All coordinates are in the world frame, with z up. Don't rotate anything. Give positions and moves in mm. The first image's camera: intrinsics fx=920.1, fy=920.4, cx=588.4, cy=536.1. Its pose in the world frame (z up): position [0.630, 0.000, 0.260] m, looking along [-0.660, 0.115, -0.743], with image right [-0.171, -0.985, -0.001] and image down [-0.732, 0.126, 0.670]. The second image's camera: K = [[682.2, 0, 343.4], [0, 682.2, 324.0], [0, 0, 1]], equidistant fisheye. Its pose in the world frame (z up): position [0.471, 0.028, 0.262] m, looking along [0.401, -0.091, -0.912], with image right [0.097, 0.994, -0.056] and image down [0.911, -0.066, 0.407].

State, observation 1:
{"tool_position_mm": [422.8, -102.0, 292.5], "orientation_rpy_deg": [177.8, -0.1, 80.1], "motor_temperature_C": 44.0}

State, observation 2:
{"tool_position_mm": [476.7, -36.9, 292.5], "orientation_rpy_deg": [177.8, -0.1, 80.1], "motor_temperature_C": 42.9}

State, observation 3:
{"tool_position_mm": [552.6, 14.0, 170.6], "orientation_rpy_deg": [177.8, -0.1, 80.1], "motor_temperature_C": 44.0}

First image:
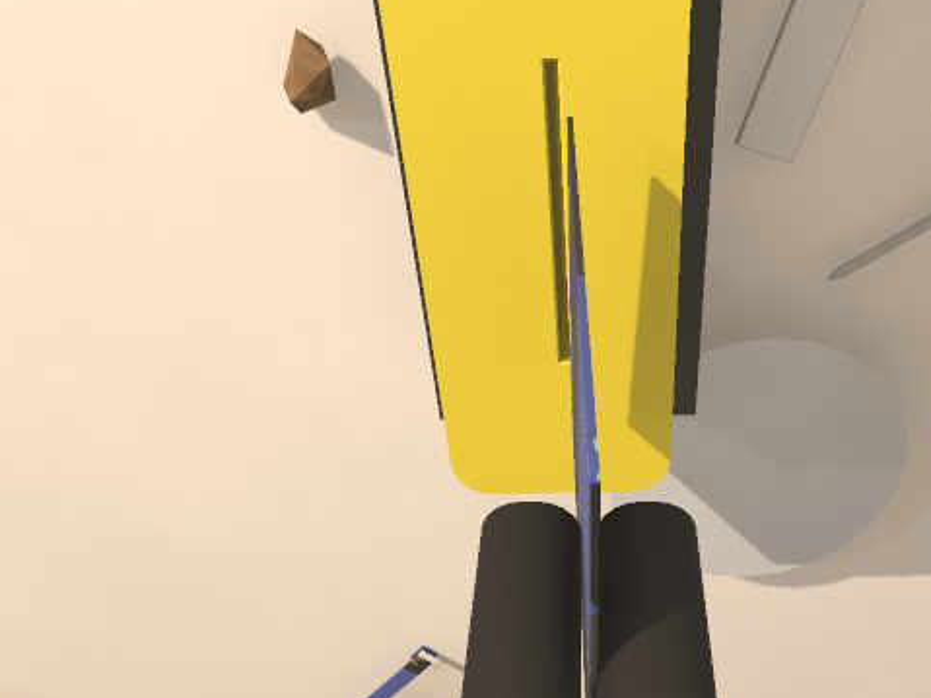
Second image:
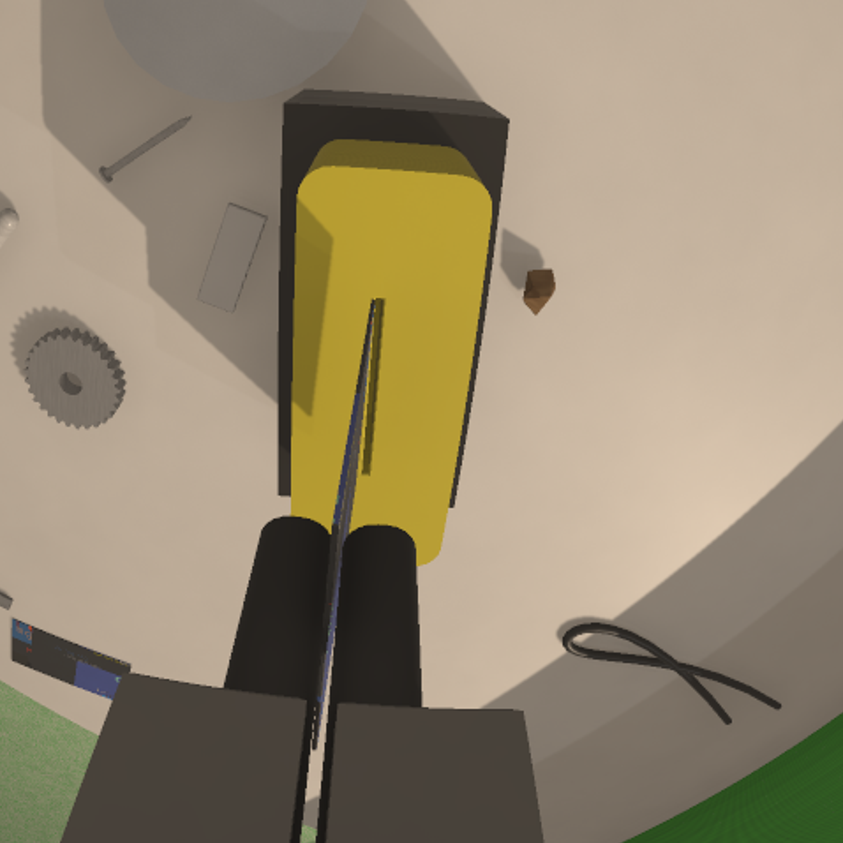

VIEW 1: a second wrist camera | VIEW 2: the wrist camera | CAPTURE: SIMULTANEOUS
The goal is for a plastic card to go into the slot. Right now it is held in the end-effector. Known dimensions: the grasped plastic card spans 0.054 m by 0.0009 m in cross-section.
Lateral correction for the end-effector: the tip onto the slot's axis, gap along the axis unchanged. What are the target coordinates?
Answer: [557.1, 15.7, 170.6]

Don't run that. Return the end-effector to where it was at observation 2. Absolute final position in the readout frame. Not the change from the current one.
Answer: [476.7, -36.9, 292.5]

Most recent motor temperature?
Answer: 44.0 C
